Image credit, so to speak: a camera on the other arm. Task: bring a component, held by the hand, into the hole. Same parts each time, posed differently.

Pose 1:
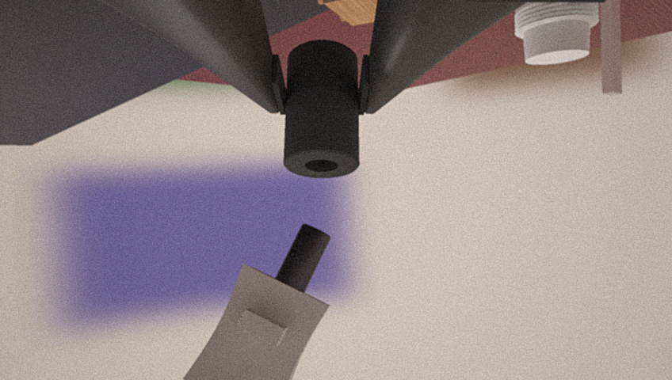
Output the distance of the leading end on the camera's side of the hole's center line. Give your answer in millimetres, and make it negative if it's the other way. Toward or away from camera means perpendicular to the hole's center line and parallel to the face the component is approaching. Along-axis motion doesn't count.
-7.0
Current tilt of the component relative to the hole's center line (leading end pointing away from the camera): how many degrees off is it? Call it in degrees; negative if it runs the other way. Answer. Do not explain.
-5.9
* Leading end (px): (316, 230)
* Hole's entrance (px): (321, 165)
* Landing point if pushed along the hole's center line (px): (317, 174)

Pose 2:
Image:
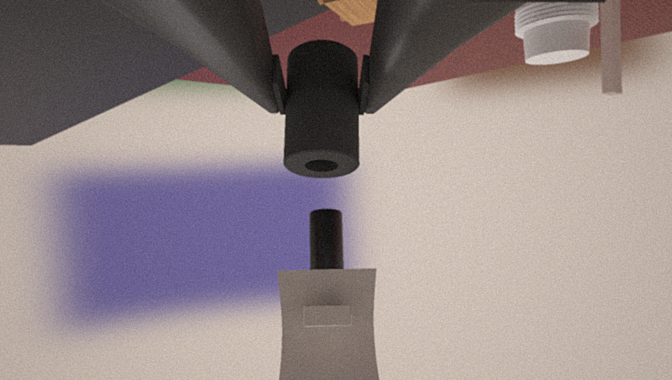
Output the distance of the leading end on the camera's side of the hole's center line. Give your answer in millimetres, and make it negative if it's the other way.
-3.3
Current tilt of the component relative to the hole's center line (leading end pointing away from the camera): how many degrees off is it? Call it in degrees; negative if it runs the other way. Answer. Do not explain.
-0.5
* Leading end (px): (325, 212)
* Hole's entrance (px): (321, 165)
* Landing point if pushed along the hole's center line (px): (326, 170)

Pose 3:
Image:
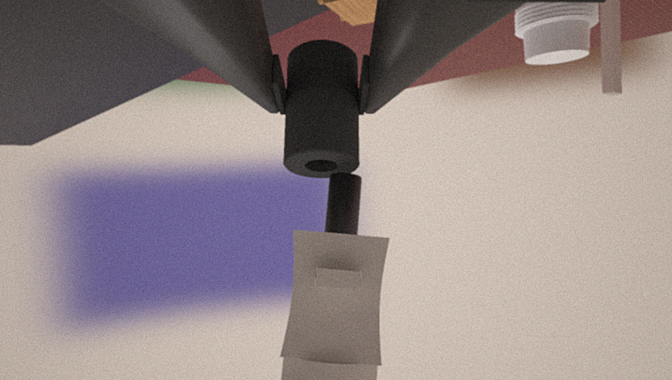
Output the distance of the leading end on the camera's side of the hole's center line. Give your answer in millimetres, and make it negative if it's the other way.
-1.4
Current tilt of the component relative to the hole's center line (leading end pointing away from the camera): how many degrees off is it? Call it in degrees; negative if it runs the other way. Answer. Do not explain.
-7.7
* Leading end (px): (345, 176)
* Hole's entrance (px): (321, 165)
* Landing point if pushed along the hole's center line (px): (345, 167)

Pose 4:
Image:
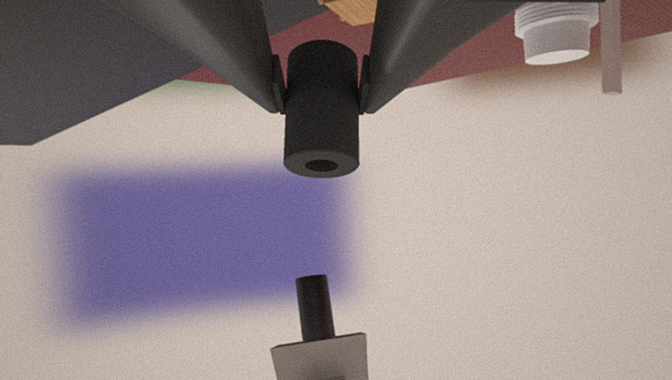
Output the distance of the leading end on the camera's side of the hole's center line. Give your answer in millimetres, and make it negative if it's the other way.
-10.6
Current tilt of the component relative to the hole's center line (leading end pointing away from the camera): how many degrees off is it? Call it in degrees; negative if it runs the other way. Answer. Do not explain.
-2.1
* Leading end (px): (310, 276)
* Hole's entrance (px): (321, 165)
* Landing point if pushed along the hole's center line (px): (312, 178)

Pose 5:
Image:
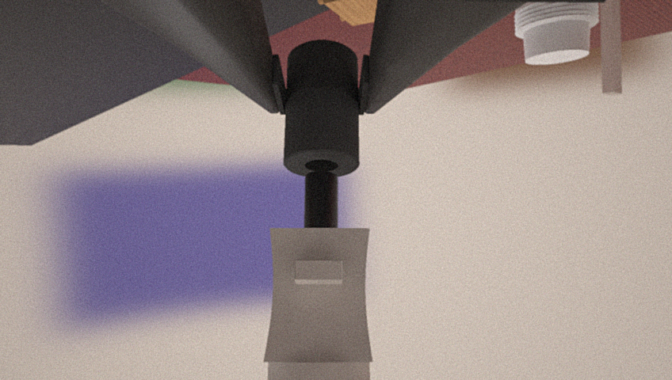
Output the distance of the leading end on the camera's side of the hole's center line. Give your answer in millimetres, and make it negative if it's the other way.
0.0
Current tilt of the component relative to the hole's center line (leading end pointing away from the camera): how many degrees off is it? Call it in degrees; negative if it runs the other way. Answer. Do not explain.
0.0
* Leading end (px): (321, 176)
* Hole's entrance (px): (321, 165)
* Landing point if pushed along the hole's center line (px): (321, 165)

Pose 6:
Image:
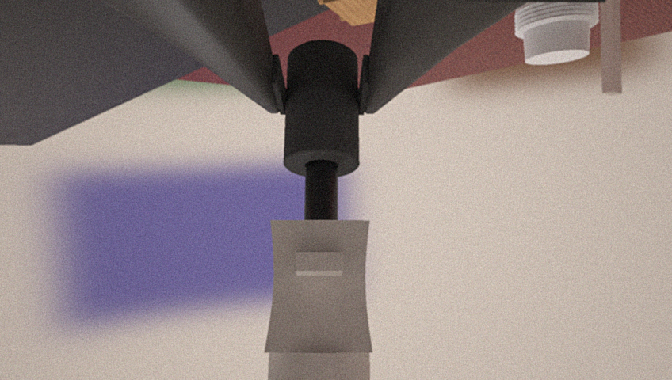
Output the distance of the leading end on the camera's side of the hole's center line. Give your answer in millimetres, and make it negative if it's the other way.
0.0
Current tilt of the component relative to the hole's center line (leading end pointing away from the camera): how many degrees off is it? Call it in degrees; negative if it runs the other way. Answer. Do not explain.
0.0
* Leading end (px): (321, 169)
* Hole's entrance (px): (321, 165)
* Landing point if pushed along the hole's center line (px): (321, 165)

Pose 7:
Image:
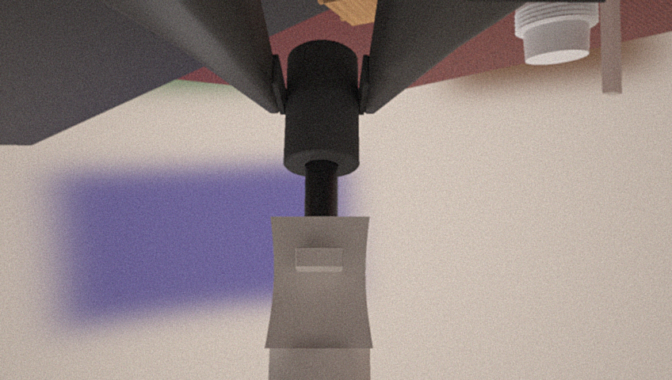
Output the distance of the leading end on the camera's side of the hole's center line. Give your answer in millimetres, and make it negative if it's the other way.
0.0
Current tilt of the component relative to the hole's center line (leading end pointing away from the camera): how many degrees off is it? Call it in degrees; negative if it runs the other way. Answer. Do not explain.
0.0
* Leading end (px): (321, 166)
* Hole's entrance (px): (321, 165)
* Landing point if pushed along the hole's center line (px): (321, 165)

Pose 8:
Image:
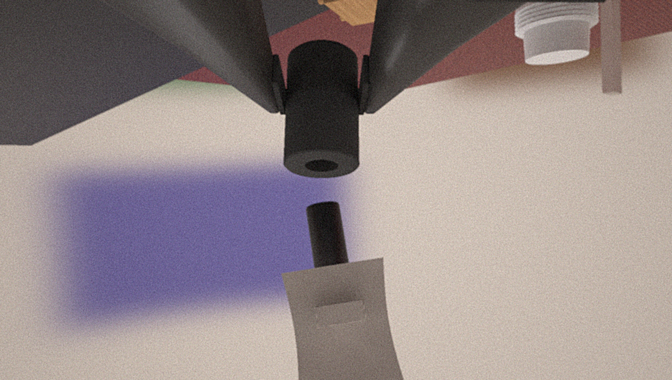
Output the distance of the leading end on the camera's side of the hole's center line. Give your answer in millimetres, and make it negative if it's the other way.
1.7
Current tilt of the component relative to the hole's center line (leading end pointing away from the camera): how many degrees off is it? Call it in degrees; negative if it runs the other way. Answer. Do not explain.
-2.7
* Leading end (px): (322, 205)
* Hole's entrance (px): (321, 165)
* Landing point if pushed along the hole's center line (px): (322, 163)
